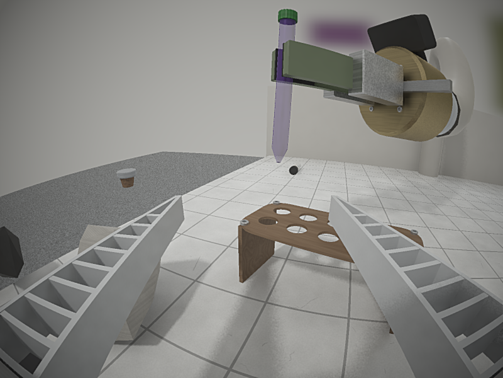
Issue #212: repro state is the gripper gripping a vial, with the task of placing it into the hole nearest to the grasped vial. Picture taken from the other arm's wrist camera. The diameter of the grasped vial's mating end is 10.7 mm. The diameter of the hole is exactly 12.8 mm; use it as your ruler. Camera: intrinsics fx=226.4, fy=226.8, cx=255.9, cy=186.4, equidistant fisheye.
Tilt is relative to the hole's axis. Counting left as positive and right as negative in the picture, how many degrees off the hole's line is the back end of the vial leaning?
-3°
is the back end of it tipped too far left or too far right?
right
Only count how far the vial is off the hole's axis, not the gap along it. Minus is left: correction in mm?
4 mm
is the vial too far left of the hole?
yes
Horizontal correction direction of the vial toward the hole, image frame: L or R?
R
